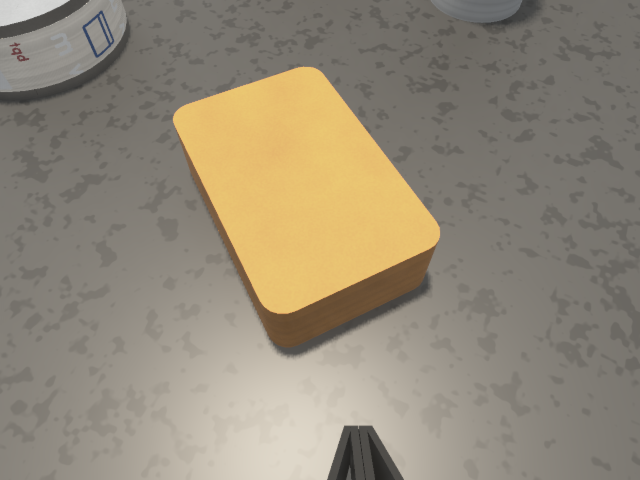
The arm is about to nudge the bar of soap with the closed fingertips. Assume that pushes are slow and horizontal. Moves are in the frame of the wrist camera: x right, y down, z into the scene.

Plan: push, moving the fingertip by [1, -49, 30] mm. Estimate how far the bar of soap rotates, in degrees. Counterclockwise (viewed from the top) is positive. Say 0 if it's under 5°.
8

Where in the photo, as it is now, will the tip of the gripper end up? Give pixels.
[354, 247]

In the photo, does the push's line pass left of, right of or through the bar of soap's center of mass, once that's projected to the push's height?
Right of it

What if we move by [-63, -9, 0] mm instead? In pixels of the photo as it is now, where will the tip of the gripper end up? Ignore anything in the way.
[106, 408]

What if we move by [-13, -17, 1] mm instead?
[306, 375]

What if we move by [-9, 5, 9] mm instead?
[323, 448]

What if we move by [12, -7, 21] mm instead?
[393, 389]
